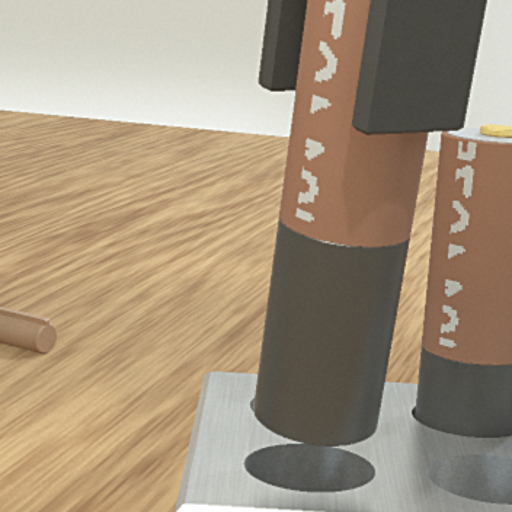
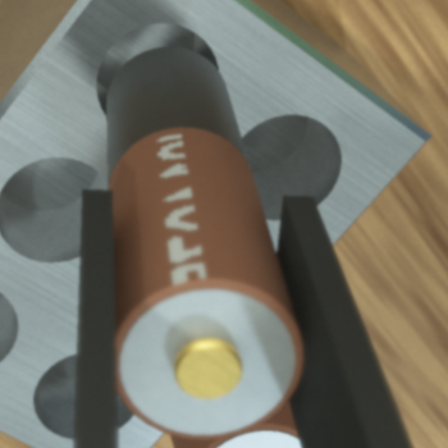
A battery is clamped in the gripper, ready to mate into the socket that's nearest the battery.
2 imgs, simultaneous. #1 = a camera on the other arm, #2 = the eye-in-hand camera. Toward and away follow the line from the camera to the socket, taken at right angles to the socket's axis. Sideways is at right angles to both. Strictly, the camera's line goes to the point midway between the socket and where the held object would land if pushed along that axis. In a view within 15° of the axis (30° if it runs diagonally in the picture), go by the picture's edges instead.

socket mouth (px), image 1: (309, 466)
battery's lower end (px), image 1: (314, 418)
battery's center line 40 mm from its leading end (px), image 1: (355, 153)
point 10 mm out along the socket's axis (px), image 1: (314, 402)
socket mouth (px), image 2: (158, 82)
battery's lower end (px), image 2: (167, 103)
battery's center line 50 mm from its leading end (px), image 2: (194, 280)
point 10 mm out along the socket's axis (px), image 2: (170, 108)
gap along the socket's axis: 7.5 mm
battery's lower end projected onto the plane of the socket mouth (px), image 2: (158, 84)
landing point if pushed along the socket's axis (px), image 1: (311, 466)

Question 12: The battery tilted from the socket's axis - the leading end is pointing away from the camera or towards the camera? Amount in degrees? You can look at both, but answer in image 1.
away, 7°

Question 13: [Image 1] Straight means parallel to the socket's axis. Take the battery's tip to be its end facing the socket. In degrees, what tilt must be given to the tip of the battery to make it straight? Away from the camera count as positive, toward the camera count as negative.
-7°

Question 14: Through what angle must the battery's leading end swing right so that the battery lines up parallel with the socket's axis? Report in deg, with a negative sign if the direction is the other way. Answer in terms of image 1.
+4

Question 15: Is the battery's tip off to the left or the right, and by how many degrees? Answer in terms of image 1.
The left, 4°

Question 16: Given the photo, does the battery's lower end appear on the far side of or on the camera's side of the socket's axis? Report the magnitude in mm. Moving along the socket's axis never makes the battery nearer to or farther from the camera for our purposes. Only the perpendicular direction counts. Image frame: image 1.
far side, 0.2 mm
